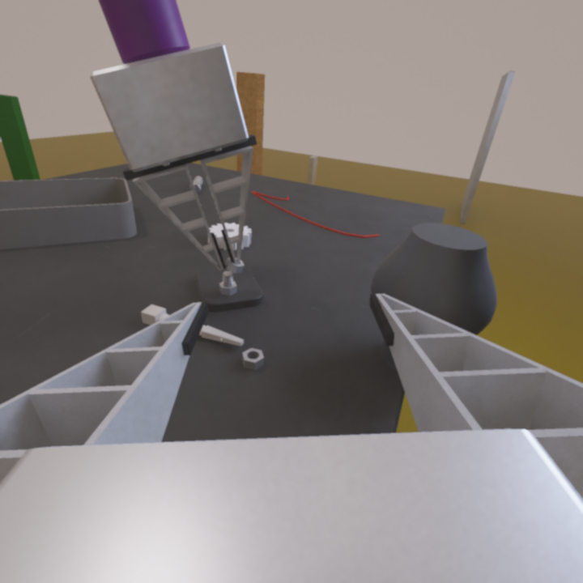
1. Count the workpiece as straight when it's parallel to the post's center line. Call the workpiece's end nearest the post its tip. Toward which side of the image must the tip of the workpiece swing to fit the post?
Right
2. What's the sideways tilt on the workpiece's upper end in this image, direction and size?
Right, 19°
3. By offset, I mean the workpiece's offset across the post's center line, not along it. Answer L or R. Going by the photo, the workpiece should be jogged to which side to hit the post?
L
